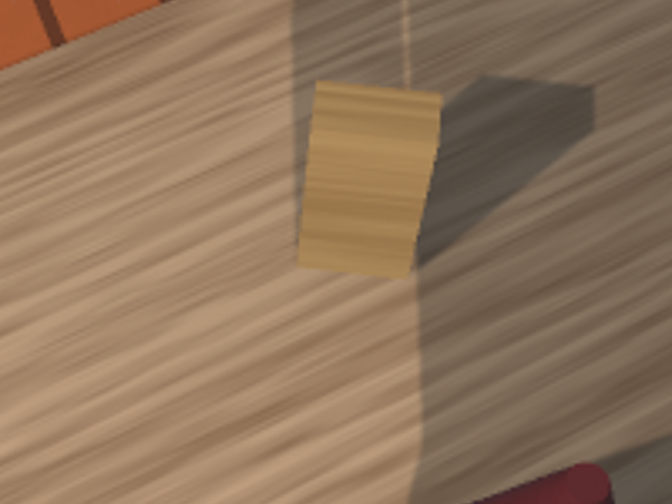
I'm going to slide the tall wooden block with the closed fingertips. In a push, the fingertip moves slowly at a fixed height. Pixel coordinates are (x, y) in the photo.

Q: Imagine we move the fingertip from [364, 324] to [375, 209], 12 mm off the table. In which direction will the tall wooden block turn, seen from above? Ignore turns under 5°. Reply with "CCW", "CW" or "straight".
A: CCW
